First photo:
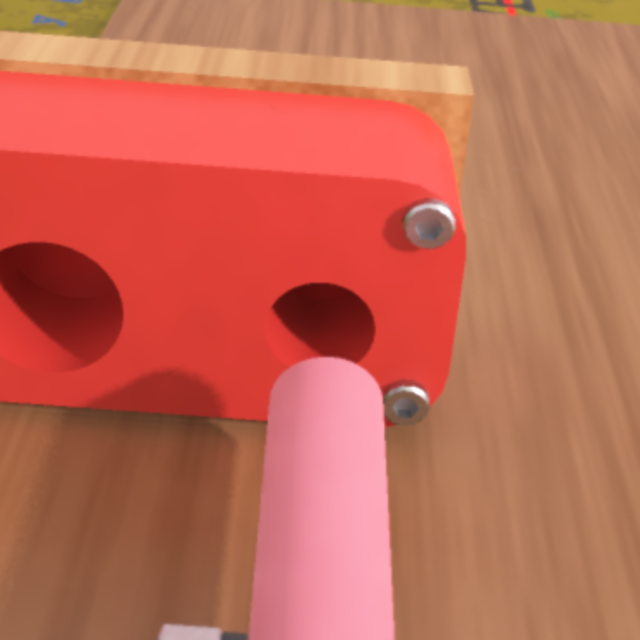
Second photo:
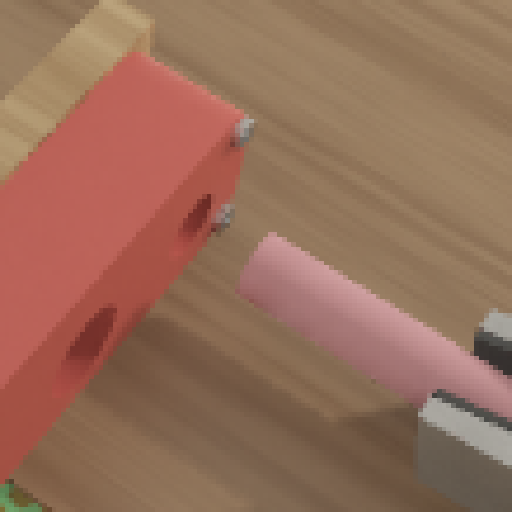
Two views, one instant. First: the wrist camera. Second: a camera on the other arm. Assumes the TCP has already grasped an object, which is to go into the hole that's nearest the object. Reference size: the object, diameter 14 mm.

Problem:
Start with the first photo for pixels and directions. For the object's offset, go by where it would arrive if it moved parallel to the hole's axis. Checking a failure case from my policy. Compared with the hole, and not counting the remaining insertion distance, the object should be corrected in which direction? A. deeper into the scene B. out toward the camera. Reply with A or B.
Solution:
B
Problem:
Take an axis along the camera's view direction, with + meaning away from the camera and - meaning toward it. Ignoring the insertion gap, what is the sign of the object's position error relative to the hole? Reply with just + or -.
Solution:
+
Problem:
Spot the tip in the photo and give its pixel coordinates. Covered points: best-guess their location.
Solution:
[326, 404]
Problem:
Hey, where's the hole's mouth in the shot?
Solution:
[320, 329]
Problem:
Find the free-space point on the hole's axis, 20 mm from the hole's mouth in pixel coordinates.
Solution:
[316, 422]
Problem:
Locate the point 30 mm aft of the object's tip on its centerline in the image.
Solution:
[322, 584]
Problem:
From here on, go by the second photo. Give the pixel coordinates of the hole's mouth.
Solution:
[191, 226]
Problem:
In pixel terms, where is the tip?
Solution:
[255, 263]
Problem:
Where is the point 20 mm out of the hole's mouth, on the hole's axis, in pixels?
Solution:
[276, 278]
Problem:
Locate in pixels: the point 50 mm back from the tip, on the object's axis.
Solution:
[475, 399]
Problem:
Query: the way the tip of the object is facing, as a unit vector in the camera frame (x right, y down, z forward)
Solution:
[-0.82, -0.52, 0.26]
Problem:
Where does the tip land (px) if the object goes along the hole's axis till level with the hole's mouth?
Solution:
[194, 225]
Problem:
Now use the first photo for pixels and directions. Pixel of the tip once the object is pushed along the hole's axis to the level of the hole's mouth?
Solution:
[328, 337]
